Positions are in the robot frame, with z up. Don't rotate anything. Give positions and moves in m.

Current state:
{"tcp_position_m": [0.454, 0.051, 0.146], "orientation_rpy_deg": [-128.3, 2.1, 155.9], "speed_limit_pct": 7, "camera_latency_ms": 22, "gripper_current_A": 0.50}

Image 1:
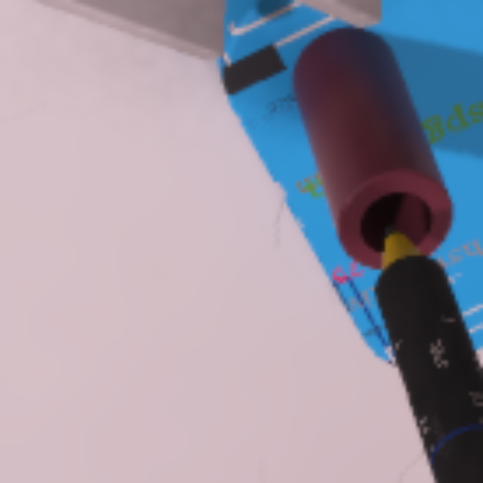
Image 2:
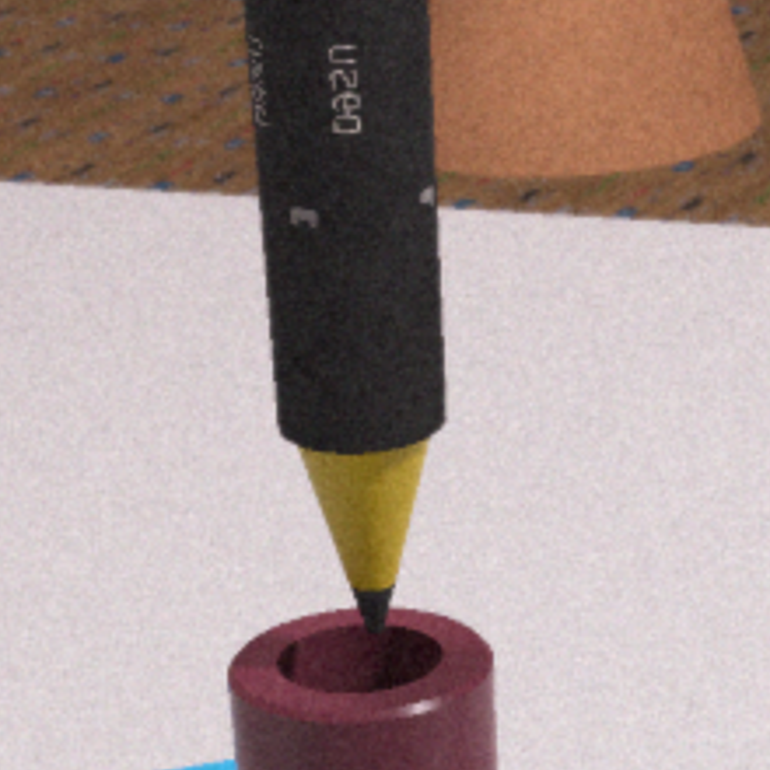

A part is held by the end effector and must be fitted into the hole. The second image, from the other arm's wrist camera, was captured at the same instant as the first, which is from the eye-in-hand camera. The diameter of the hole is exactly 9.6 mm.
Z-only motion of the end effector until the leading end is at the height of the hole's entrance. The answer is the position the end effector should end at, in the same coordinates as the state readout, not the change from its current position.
[0.454, 0.051, 0.144]
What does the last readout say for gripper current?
0.50 A
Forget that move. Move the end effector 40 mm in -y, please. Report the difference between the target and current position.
[0.000, -0.040, 0.000]
